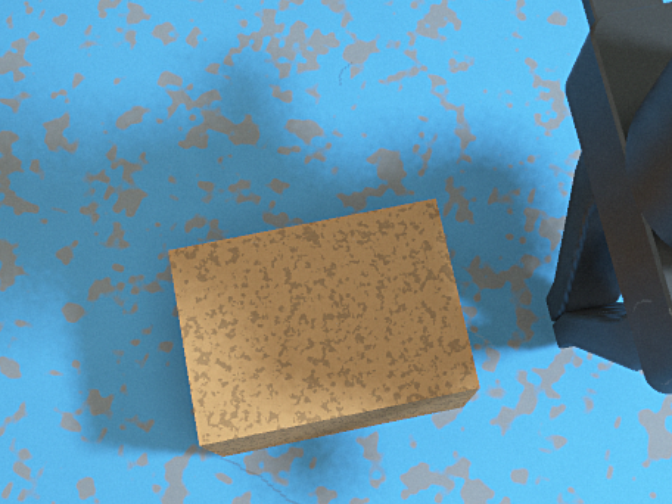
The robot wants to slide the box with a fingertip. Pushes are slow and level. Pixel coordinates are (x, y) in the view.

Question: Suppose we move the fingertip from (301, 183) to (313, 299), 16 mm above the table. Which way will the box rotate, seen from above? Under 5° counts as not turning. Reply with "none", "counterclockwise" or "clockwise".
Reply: none
